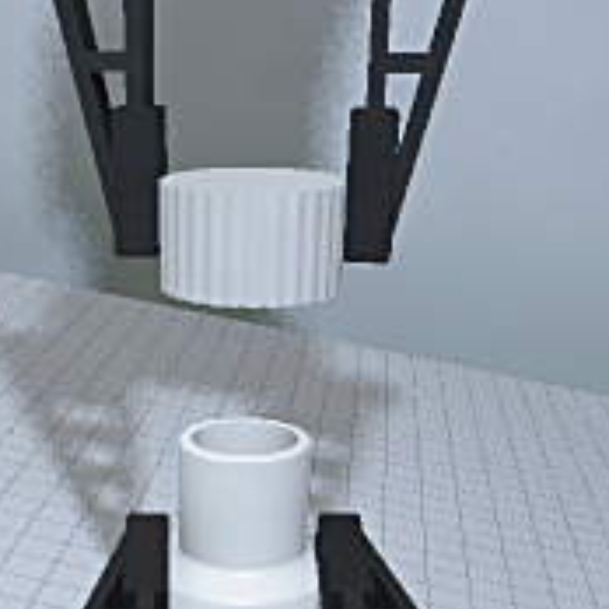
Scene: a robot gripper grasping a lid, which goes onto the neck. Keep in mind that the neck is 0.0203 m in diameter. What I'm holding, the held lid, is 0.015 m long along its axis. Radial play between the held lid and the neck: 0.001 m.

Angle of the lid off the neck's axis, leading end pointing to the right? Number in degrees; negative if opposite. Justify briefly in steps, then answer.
Leading end at x=250, y=286
10 mm back along its center line: x=252, y=217
If it were straight, that would be at x=252, y=217
The difference has a component of 0.0 px to the right
At about 6.88 px/mm, that's 0.0 / 6.88 = 0.0 mm
Its tail end leans asin(0.0 / 10) = 0° that way
=> 0

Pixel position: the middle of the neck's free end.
x=244, y=437

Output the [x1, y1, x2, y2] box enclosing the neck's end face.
[182, 418, 307, 458]

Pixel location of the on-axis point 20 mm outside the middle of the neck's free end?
x=247, y=309

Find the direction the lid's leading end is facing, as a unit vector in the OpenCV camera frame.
[0.00, 0.91, 0.42]

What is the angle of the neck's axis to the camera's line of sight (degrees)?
71°

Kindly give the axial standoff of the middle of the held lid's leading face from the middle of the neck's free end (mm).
22.8 mm

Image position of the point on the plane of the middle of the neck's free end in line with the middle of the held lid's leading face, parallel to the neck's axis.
x=247, y=432
